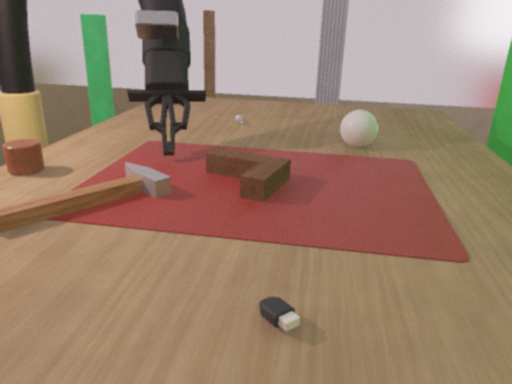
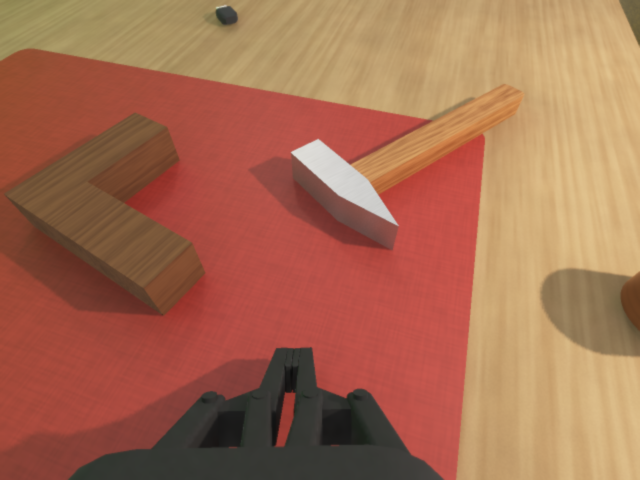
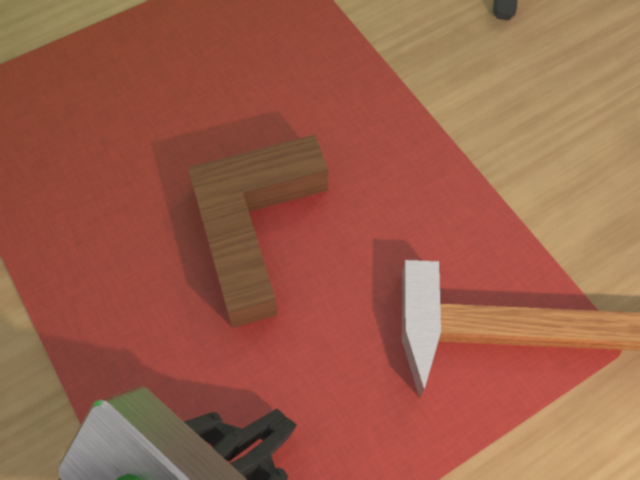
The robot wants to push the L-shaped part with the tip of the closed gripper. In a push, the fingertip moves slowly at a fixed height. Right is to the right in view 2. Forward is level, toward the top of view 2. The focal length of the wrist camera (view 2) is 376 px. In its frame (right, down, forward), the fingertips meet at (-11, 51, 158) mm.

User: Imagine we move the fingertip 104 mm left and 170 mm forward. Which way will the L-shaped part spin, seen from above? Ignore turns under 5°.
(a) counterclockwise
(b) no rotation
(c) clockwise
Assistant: a

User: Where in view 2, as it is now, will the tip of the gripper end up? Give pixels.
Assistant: (155, 120)

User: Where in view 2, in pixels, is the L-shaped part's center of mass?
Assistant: (111, 205)

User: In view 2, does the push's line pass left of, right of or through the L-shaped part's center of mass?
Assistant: Right of it

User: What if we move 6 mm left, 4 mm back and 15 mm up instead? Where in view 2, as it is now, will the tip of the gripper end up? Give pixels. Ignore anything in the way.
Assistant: (277, 356)
